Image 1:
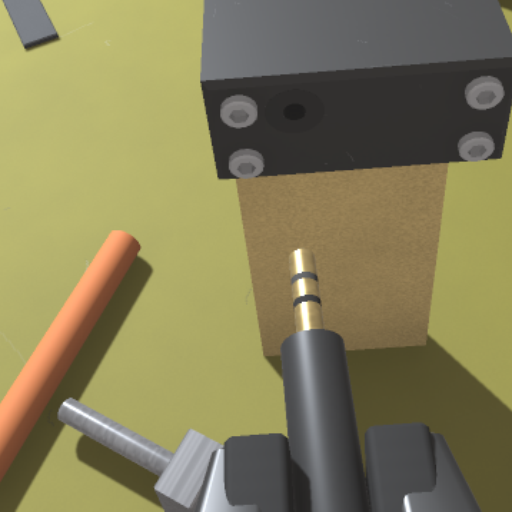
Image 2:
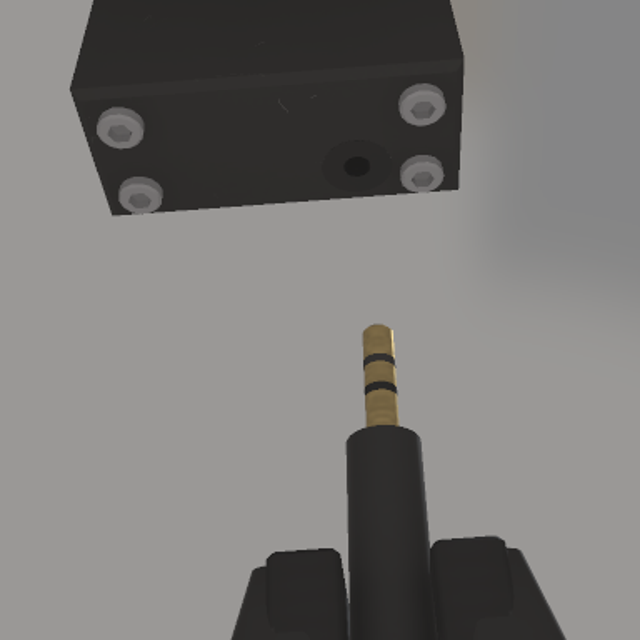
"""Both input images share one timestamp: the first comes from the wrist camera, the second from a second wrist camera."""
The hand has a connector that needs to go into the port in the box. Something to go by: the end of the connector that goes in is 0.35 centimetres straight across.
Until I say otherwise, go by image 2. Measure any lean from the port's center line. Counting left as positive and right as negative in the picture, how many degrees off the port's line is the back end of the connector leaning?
2°

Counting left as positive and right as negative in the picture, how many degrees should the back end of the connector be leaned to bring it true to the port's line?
-2°

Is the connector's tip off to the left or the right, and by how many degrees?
The right, 2°

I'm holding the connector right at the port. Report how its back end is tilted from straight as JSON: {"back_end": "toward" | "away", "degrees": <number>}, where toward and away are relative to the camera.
{"back_end": "away", "degrees": 2}

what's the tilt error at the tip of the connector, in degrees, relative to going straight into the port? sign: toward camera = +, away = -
+2°

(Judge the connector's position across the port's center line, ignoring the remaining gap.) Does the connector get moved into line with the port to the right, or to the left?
left

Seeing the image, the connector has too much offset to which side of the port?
The right

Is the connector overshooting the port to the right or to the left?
right
